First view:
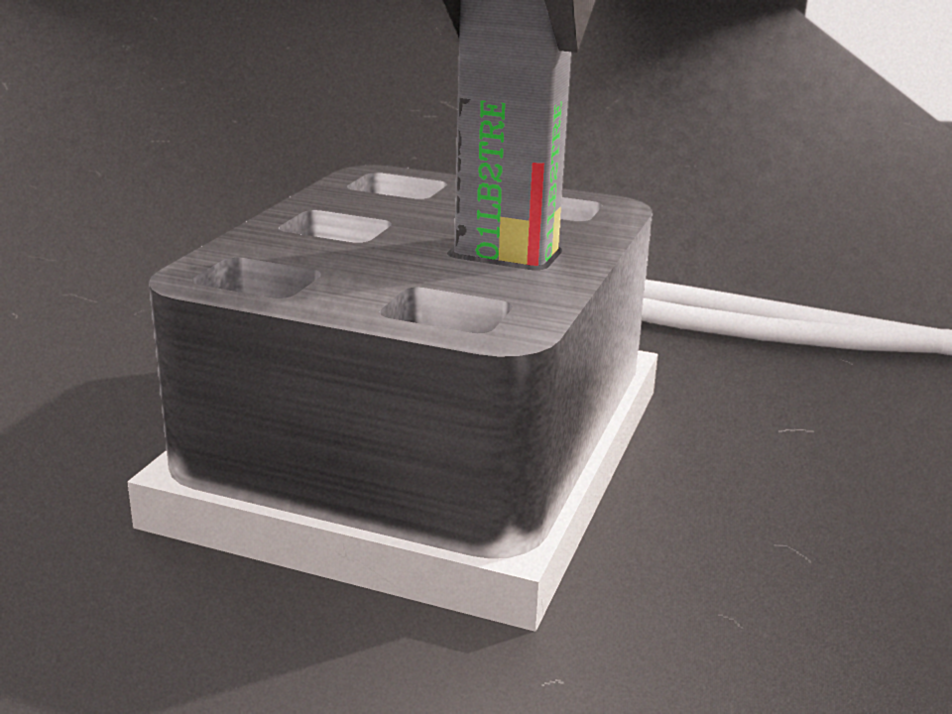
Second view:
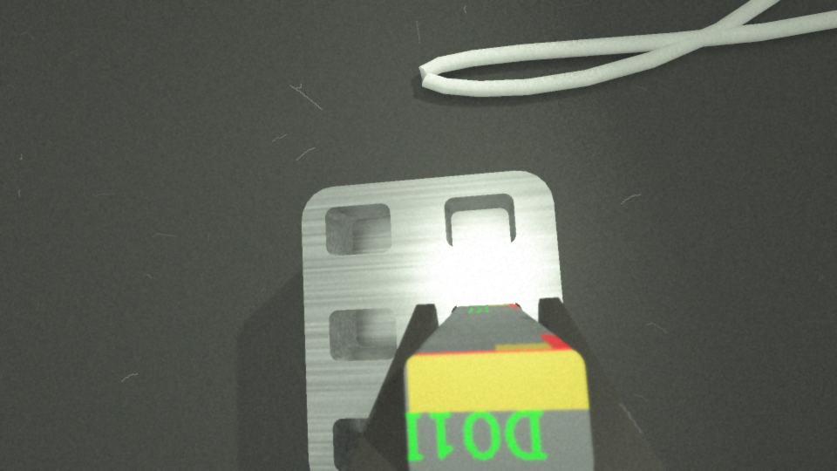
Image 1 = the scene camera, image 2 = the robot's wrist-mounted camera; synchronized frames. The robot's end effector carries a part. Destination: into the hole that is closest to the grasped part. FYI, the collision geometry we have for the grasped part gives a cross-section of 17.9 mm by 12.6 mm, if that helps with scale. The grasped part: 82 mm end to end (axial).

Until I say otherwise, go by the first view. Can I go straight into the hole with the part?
Yes. It's lined up and straight, so push it straight in.
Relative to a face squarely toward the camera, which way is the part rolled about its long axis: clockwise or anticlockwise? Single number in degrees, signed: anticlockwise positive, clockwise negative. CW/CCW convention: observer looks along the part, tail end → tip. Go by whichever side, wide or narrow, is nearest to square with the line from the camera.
-18
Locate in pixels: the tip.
(506, 249)
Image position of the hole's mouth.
(505, 251)
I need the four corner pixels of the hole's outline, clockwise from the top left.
(442, 256), (469, 232), (566, 247), (544, 272)
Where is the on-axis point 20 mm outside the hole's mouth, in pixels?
(509, 149)
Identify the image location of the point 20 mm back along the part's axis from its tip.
(511, 147)
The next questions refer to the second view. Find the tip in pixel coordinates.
(487, 327)
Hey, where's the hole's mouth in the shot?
(487, 329)
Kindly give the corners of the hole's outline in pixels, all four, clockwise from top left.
(450, 304), (521, 300), (526, 354), (453, 357)
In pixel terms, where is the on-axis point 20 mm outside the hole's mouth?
(488, 339)
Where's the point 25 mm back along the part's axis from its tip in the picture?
(488, 339)
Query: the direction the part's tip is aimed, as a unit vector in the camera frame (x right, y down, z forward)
[0.13, 0.10, 0.99]
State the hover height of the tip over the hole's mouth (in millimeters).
0.2
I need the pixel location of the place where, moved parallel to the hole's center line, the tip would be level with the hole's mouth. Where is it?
(487, 327)
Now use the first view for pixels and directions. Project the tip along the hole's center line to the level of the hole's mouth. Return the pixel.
(506, 250)
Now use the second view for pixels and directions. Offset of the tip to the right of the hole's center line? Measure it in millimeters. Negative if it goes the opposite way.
0.0
